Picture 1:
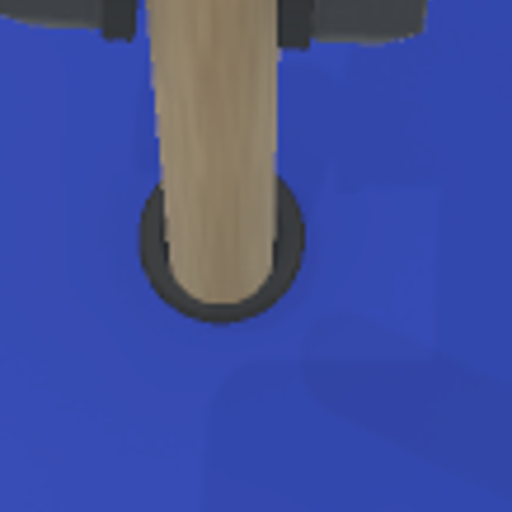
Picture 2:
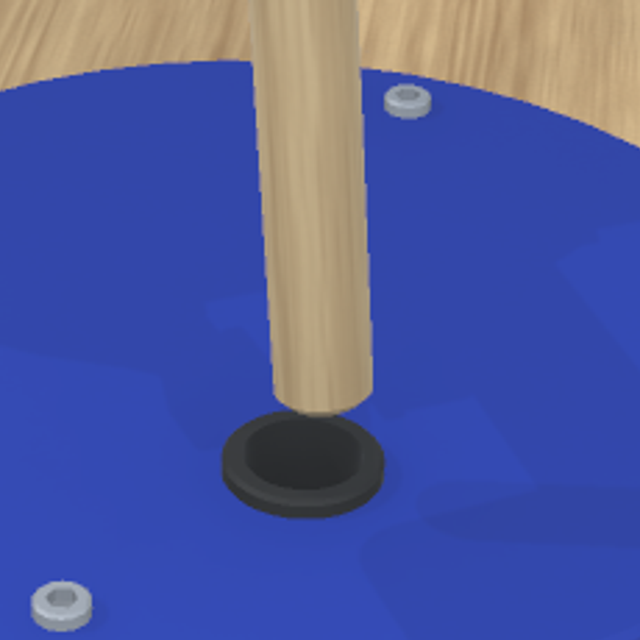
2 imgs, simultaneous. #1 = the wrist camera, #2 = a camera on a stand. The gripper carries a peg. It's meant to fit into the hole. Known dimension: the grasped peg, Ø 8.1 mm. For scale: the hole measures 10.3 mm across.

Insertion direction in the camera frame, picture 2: [-0.01, 0.76, 0.65]
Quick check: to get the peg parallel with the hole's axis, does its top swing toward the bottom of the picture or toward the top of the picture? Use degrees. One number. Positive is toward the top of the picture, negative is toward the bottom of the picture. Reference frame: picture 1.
-7
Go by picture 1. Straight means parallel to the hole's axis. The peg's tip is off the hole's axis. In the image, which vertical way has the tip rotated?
Down
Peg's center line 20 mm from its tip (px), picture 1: [218, 155]
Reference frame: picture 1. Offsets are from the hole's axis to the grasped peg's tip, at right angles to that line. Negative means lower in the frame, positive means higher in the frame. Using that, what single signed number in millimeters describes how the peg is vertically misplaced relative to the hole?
-3.9 mm
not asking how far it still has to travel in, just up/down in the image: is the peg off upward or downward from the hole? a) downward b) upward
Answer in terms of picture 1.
a
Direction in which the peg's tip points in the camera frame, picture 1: [-0.03, 0.52, 0.85]
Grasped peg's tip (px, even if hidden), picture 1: [221, 258]
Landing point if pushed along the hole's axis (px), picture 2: [319, 480]
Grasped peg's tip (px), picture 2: [323, 397]
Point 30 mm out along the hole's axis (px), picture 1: [233, 129]
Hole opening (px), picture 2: [303, 453]
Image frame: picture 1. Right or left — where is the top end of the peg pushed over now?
It is pushed over to the left.
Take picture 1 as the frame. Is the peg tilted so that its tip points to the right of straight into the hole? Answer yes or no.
yes
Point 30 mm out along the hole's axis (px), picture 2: [317, 137]
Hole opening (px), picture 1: [222, 234]
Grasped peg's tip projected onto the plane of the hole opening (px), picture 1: [218, 281]
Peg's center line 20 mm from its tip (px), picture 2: [311, 168]
